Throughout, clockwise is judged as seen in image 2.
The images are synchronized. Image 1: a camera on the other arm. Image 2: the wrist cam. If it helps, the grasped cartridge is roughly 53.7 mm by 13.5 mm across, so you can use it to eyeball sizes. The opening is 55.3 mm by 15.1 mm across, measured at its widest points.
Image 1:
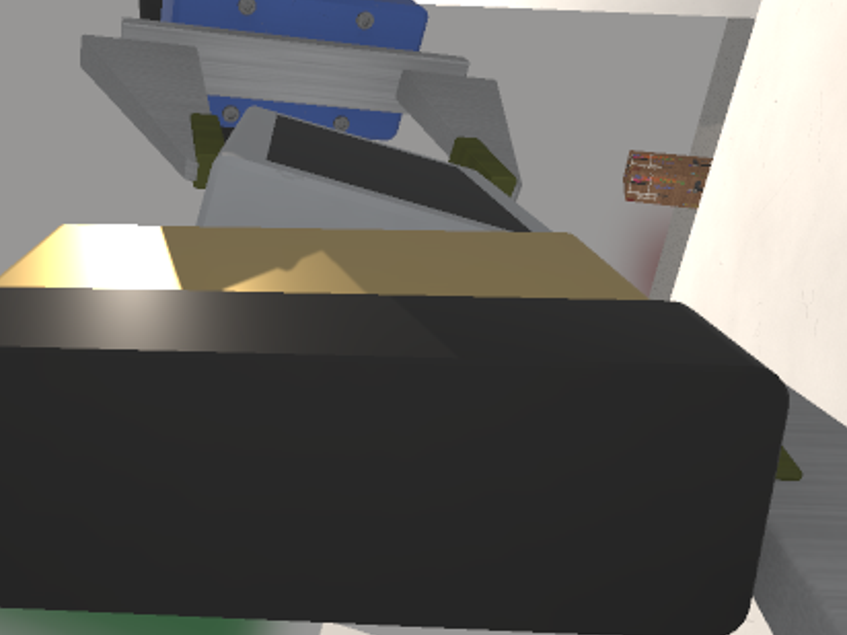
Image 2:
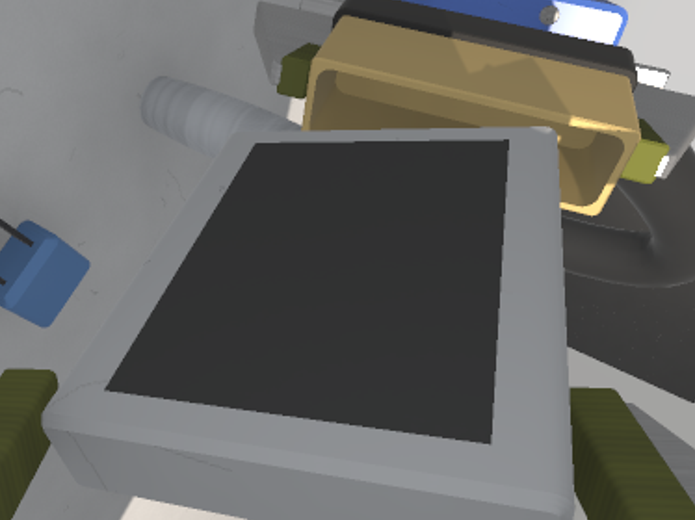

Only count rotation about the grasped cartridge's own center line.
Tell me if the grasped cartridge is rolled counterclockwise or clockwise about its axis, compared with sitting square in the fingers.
Counterclockwise
